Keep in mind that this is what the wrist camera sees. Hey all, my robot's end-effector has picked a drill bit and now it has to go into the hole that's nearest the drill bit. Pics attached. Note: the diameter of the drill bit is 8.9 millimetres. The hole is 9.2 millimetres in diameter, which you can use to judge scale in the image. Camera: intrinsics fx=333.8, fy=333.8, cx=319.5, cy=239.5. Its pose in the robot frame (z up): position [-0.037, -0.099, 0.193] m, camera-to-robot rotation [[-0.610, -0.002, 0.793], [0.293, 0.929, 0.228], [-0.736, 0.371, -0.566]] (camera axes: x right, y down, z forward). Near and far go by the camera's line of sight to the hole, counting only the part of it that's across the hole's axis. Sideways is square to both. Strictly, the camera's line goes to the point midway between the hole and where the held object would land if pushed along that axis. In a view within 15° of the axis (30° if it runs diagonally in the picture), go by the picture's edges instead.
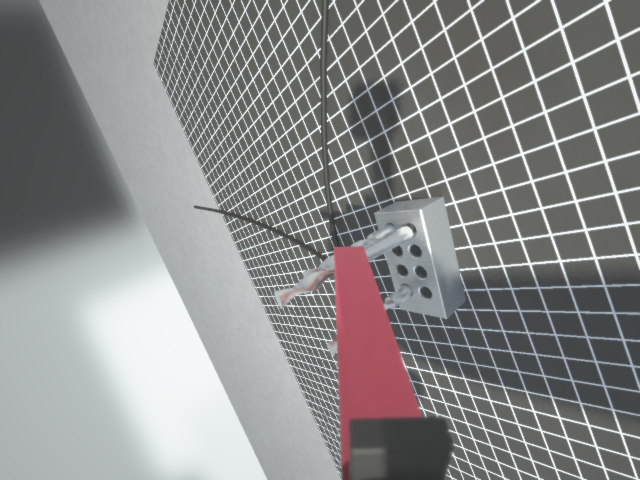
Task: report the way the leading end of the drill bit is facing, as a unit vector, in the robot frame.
[0.00, 0.05, -1.00]
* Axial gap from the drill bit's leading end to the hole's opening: 2 mm
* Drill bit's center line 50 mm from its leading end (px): x=353, y=260
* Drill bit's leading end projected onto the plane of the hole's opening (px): x=409, y=231

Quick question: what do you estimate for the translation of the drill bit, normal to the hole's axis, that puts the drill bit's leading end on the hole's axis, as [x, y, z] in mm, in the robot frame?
[0.2, -0.9, 0.0]

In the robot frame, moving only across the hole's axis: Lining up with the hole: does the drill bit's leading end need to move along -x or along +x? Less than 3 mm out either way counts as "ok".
ok
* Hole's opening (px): x=409, y=229

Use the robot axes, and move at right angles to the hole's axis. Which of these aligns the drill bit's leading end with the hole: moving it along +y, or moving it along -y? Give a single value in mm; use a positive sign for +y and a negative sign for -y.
-1

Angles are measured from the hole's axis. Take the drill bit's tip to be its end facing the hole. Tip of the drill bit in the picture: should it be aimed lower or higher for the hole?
higher

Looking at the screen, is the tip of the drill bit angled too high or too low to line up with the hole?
Too low
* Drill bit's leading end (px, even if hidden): x=407, y=232
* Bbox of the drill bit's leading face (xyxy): [403, 227, 412, 237]
